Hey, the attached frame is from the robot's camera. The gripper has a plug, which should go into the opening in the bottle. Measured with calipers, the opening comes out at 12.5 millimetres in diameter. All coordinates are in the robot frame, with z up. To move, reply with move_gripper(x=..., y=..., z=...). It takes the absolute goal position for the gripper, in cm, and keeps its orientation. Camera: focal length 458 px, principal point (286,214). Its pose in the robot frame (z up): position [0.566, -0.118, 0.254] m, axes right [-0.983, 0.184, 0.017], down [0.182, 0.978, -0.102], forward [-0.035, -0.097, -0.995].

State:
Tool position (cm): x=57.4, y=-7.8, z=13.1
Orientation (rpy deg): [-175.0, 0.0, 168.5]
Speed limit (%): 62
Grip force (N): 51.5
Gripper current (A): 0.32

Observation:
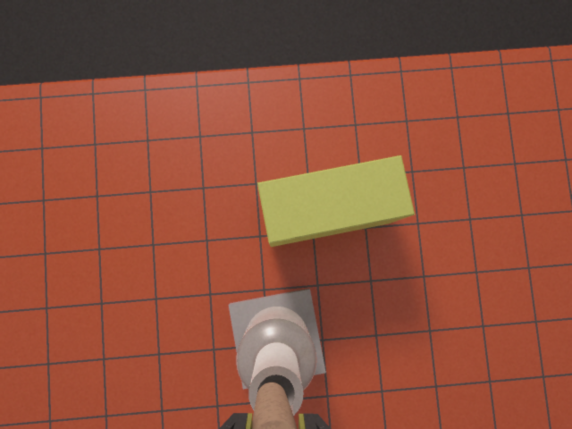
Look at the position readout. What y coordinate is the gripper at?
-7.8
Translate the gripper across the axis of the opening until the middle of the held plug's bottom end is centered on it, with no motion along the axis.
move_gripper(x=57.2, y=-7.9, z=13.1)
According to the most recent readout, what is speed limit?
62%
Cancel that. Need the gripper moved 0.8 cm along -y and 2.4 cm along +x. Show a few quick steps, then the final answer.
Now at x=57.4, y=-7.8, z=13.1
Move by x=2.4, y=-0.8, z=0.0
x: 57.4 + 2.4 = 59.8
y: -7.8 - 0.8 = -8.6
z: 13.1 + 0.0 = 13.1
Answer: move_gripper(x=59.8, y=-8.6, z=13.1)
